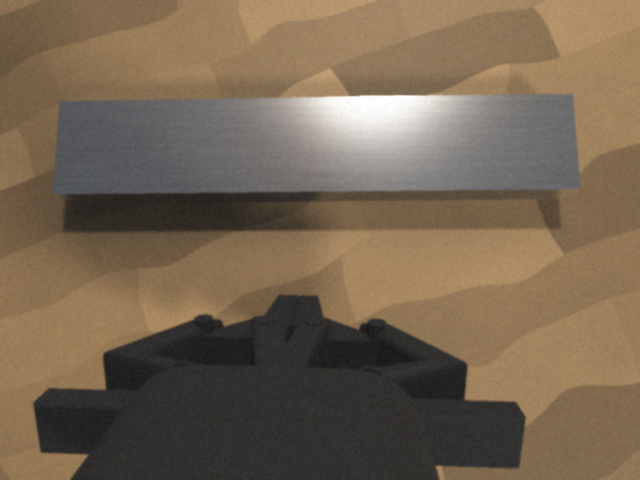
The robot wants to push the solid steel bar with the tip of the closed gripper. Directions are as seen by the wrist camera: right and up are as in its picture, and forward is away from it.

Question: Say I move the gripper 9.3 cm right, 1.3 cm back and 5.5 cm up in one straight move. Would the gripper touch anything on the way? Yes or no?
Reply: No

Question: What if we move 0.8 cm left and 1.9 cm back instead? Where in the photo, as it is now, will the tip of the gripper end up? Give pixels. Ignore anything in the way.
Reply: (262, 332)

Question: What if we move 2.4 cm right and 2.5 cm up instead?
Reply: (378, 235)

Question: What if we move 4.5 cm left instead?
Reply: (147, 320)

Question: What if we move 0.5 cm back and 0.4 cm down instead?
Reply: (297, 336)
